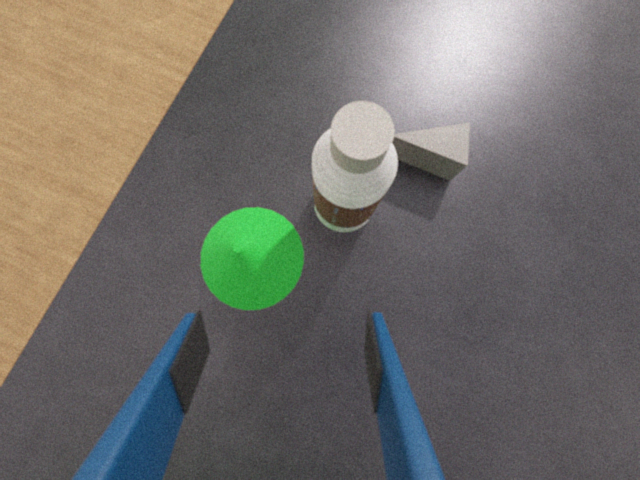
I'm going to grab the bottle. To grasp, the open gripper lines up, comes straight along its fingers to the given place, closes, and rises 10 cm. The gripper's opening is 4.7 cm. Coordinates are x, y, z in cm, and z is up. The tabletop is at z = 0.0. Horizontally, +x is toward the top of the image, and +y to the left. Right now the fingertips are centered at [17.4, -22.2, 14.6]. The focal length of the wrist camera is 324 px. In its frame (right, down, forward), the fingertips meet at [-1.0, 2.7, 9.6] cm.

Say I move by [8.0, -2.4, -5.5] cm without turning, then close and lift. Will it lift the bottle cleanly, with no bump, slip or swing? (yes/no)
yes

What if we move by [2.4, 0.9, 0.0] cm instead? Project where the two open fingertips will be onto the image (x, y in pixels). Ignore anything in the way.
[182, 251] and [335, 250]

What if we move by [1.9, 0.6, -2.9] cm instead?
[218, 272] and [338, 271]

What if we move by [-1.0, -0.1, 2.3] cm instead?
[173, 386] and [387, 386]

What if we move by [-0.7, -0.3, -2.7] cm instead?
[238, 343] and [364, 343]
